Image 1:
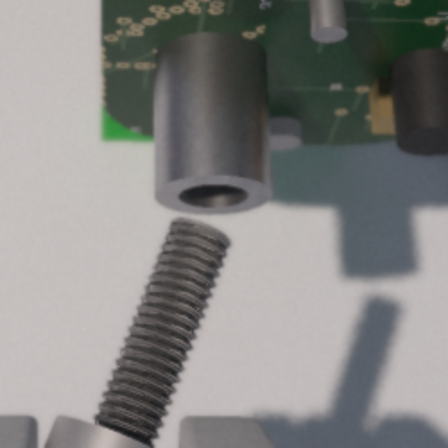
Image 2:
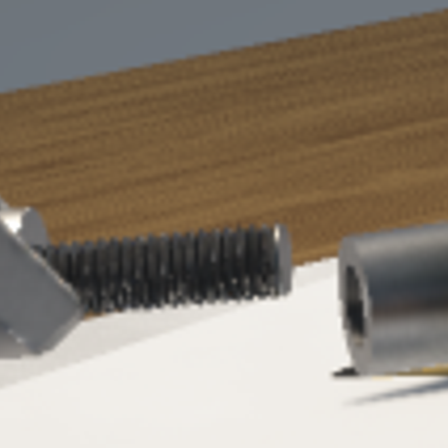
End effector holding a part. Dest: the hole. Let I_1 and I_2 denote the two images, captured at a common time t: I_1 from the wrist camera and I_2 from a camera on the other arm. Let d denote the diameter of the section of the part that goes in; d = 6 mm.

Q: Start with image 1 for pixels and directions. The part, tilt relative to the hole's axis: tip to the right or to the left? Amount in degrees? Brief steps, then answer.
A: Tip at [201, 231]
10 mm back along its center line: [160, 337]
If it were straight, that would be at [203, 345]
The difference has a component of 42.8 px to the left
At about 11.79 px/mm, that's 42.8 / 11.79 = 3.6 mm
Its rear end leans asin(3.6 / 10) = 21° that way, so its tip points to the right
Answer: right, 21°
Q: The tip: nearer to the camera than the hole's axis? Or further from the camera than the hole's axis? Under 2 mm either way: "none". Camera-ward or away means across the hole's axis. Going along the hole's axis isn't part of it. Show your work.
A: Image 1: tip at [201, 231], hole at [213, 196]
Image 2: tip at [285, 260], hole at [354, 306]
Let g be the gap along the axis, d the offset away from image 1's camera, and s the offset to the right in image 1
s ≈ -1.1 mm
In image 1 it looks 3.0 mm out along the axis: 0.94 g + 0.33 d = 3.0
In image 2 it looks -4.3 mm across the axis (down is positive): 0.98 d + 0.18 s = -4.3
Solving: g = 4.7 mm, d = -4.2 mm
Answer: nearer
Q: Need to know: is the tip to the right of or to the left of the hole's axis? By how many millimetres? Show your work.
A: Tip at [201, 231], hole at [213, 196]
Gap along the axis ≈ 4.7 mm
Pushed straight in, it lands at [201, 180]
Its miss has a component of 12.0 px to the left
Scale that way ≈ 10.89 px/mm
Offset = 12.0 / 10.89 = 1.1 mm
Answer: left, 1.1 mm
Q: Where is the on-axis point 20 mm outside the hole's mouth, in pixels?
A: [217, 418]
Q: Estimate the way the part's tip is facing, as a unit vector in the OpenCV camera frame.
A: [0.35, -0.83, 0.43]
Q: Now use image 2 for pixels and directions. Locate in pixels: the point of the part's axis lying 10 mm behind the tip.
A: [154, 271]
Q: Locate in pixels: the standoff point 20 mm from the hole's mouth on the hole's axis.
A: [88, 347]
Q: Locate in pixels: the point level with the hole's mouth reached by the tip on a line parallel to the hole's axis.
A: [346, 251]
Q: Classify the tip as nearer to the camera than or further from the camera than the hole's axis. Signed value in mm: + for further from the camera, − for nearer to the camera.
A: 0.4
